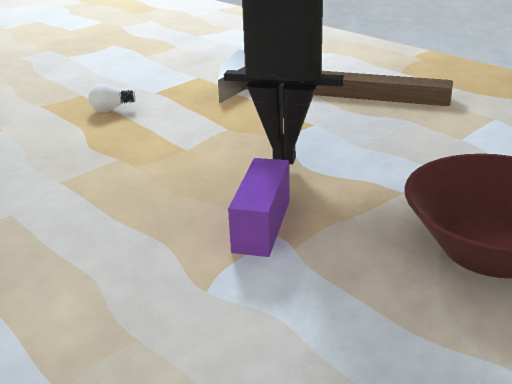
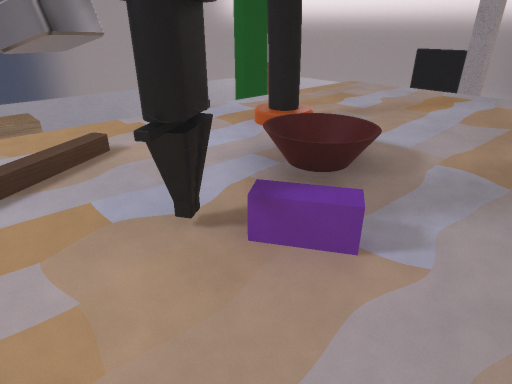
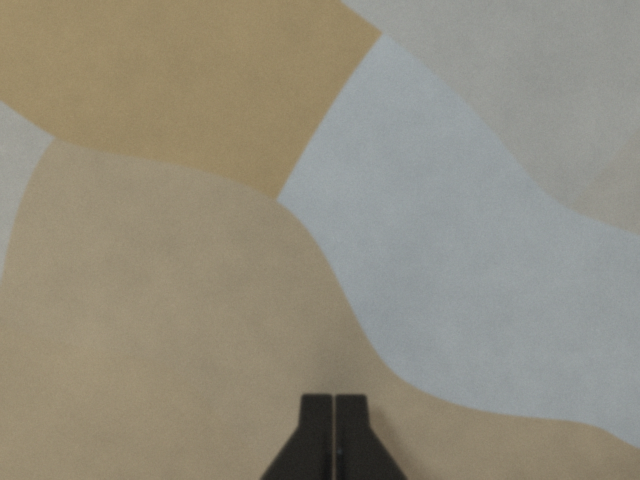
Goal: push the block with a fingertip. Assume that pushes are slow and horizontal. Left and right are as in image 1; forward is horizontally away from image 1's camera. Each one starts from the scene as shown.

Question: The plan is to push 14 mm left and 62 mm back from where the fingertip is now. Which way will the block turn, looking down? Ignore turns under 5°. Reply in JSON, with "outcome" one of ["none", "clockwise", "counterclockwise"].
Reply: {"outcome": "none"}

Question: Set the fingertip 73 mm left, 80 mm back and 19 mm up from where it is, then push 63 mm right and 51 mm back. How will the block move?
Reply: It slides, and turns counterclockwise by about 40° (seen from above).

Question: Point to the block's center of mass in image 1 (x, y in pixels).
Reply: [261, 204]

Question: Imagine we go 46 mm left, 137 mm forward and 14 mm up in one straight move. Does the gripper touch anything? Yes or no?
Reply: No

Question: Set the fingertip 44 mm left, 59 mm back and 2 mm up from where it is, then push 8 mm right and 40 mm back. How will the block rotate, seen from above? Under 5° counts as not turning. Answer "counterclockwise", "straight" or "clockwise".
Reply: counterclockwise

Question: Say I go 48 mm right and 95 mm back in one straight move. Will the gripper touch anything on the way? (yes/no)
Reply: no

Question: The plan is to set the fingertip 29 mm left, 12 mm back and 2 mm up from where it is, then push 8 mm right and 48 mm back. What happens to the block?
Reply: It slides along with almost no turn.

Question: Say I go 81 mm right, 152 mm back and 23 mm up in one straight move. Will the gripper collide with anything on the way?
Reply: Yes.

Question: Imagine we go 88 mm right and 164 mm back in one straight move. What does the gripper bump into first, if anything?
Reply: The bowl

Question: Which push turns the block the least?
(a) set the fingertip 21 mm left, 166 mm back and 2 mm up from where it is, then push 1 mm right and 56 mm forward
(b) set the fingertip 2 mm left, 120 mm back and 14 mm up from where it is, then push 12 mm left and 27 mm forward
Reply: (a)

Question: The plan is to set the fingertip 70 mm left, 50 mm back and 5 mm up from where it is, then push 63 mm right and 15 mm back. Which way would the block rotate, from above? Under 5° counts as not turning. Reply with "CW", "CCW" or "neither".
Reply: CW

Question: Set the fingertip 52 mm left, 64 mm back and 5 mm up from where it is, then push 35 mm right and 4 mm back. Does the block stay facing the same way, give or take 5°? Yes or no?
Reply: No

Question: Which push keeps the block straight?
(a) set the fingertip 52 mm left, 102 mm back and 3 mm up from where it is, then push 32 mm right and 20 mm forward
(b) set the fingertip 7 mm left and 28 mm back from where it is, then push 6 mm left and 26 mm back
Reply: (b)

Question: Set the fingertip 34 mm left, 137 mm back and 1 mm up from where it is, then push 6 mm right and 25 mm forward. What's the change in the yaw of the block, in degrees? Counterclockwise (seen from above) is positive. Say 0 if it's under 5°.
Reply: 0
